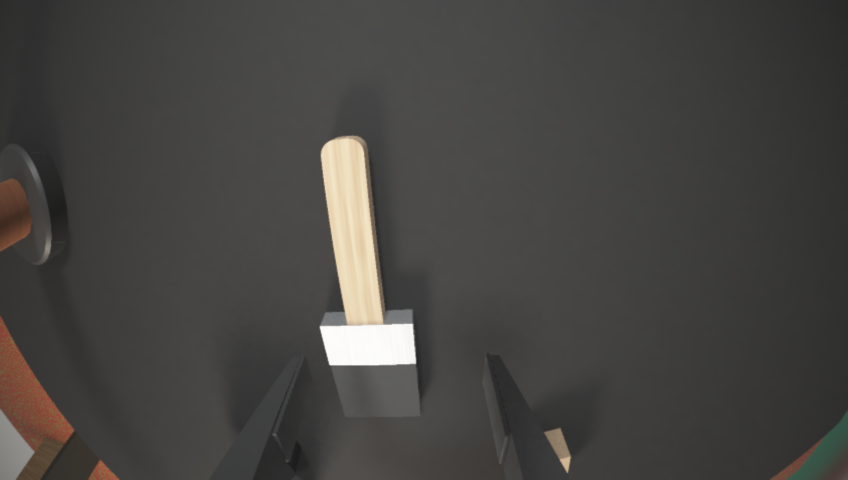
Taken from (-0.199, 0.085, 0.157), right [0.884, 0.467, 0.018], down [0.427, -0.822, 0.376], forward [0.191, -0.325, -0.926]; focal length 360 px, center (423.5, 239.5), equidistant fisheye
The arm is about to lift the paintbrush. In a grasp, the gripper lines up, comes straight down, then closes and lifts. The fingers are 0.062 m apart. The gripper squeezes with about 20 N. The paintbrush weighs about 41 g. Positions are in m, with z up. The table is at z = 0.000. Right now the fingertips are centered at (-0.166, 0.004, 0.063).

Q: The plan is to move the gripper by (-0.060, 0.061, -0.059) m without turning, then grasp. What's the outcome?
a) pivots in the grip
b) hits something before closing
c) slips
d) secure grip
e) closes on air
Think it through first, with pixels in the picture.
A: Open fingertips: (271, 121) and (413, 110)
Their height above the table: 0.004 m
Way in: clear.
Between the pads: nothing. They close 0.003 m to the side of it.
Answer: e
